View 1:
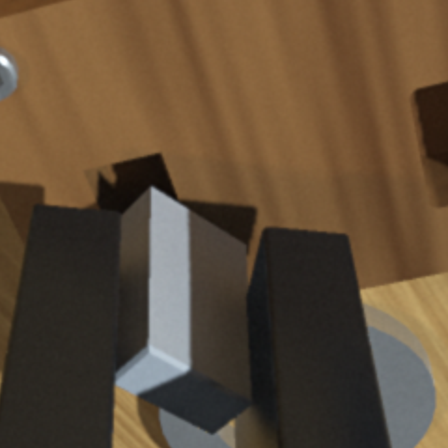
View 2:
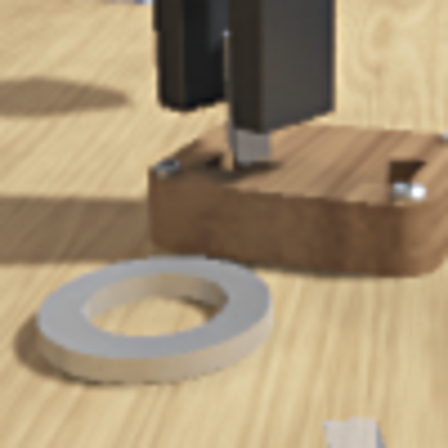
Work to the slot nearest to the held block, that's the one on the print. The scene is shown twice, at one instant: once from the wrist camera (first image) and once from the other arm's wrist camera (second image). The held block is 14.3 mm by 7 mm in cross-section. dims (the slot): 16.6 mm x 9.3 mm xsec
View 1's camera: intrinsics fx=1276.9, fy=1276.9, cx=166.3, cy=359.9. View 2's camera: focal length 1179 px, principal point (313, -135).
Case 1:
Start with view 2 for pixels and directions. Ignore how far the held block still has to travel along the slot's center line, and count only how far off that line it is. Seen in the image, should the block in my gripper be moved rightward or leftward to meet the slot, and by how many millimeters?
Leftward, 3 mm
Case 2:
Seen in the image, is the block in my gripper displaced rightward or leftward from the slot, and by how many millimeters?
Rightward, 3 mm
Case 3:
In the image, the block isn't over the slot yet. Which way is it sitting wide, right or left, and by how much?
Right, 3 mm
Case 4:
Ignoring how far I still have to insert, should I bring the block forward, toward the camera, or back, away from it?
I should bring it back.
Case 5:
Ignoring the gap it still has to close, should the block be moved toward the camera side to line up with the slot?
No
